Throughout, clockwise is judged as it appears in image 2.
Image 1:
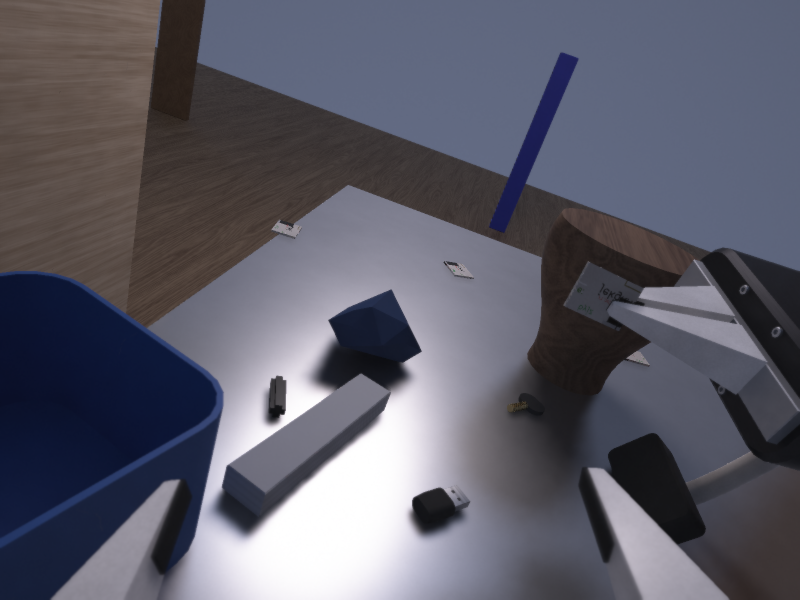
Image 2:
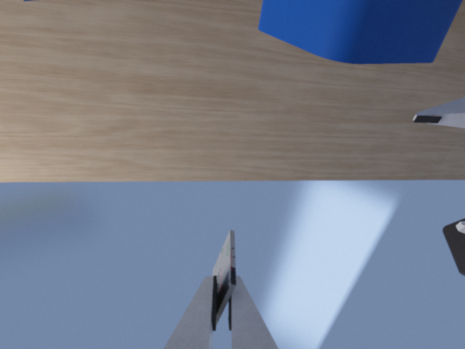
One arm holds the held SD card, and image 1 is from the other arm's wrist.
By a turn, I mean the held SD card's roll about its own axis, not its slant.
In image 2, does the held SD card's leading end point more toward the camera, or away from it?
away
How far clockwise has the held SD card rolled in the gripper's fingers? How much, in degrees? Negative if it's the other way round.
22
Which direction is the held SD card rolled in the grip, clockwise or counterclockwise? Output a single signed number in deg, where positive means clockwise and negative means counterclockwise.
22
